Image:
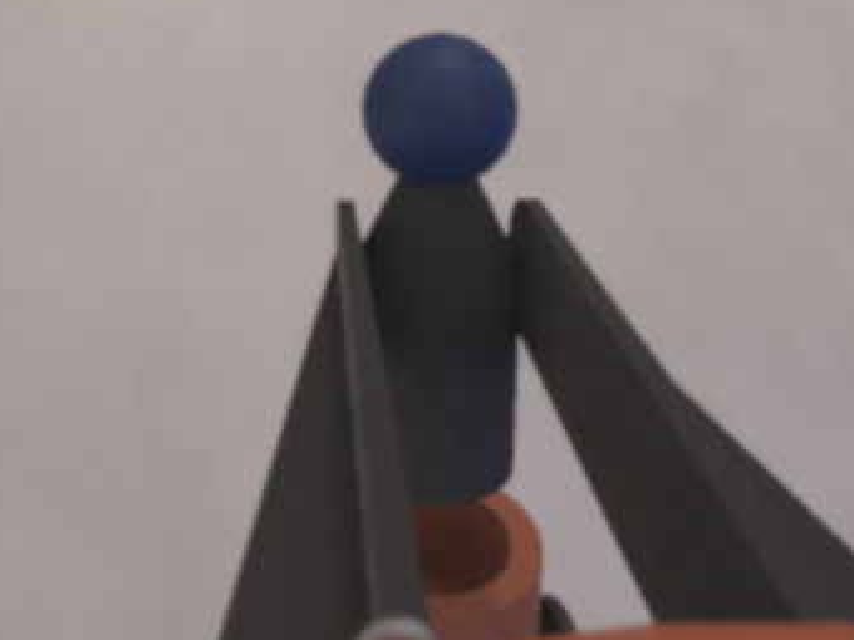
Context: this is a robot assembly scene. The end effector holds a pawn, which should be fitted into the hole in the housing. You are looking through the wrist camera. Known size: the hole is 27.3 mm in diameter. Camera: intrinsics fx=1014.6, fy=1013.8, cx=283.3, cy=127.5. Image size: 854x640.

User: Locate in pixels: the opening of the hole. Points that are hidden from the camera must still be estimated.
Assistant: (431, 536)
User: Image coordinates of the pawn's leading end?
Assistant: (432, 460)
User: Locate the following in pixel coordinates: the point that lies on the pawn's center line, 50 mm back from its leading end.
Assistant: (437, 173)
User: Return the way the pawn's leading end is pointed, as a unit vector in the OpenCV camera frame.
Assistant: [0.02, 0.97, 0.23]
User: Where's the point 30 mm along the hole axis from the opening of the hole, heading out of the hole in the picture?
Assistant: (435, 385)
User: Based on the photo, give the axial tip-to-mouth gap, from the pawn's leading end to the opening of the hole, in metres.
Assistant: 0.0155 m
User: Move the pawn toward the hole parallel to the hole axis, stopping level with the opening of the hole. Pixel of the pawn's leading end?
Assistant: (430, 536)
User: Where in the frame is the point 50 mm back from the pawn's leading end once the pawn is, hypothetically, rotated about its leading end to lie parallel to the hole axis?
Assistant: (439, 182)
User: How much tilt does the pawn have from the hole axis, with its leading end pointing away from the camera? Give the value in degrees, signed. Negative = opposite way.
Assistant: -5
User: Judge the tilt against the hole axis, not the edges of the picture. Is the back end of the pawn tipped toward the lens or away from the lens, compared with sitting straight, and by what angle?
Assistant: Away from the lens, 5°
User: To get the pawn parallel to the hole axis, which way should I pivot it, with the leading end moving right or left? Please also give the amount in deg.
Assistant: 0°
